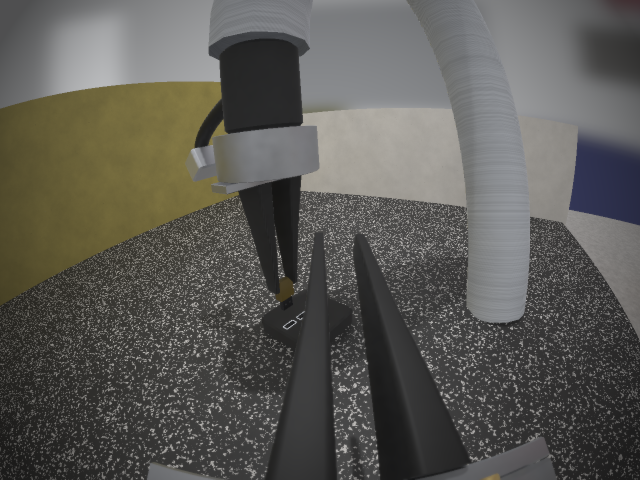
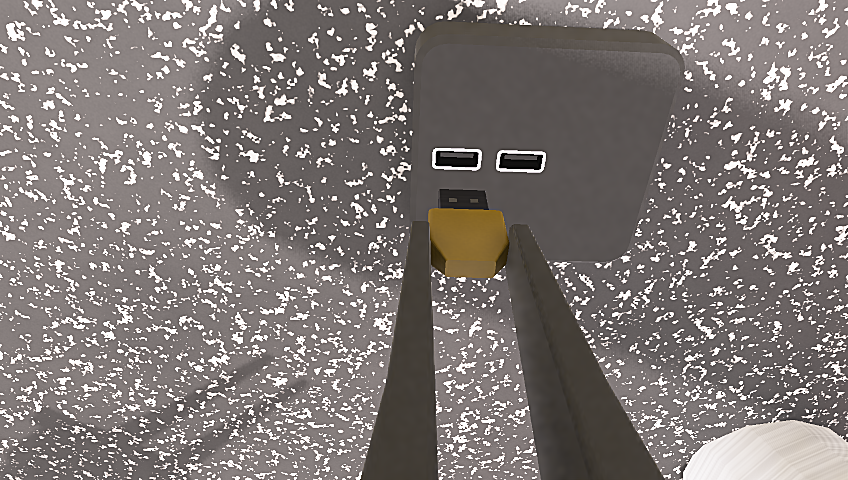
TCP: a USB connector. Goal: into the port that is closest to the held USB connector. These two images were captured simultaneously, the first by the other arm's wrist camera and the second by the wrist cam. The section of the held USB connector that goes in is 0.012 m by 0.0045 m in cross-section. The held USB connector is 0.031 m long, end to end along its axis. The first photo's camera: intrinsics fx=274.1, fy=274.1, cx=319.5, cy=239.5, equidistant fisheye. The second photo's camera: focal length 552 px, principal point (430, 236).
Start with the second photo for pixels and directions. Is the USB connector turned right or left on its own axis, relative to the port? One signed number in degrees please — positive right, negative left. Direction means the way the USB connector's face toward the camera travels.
0
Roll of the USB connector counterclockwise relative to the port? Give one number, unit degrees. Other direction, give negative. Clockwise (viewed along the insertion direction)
0
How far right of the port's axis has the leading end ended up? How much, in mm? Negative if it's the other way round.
0.0
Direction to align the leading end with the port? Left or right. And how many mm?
0.0 mm
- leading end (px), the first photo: (287, 307)
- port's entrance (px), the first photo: (289, 324)
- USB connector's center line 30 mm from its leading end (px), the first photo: (282, 280)
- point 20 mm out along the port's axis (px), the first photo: (287, 308)
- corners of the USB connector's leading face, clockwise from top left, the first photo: (280, 309), (289, 303), (293, 304), (284, 311)
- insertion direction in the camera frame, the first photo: [0.06, 0.92, 0.39]
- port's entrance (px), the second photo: (456, 159)
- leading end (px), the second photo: (461, 196)
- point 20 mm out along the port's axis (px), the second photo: (460, 192)
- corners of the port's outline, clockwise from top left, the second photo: (435, 150), (478, 152), (477, 167), (435, 166)
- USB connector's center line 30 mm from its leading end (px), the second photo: (469, 266)
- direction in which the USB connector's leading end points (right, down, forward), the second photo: [-0.01, -0.56, 0.83]
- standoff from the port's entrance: 22.1 mm
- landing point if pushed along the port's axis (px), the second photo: (456, 159)
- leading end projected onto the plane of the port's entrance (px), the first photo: (289, 324)
